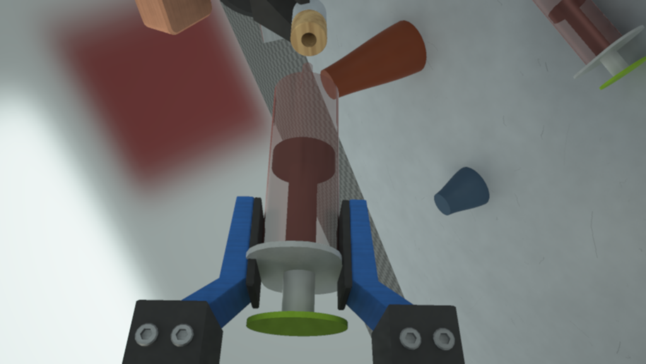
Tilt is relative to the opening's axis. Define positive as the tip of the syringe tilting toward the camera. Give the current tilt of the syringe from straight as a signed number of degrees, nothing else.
17

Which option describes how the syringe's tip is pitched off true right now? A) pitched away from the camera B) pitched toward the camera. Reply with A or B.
B

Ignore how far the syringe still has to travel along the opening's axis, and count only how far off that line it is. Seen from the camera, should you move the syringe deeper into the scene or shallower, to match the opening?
Shallower

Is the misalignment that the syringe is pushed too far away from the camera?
Yes
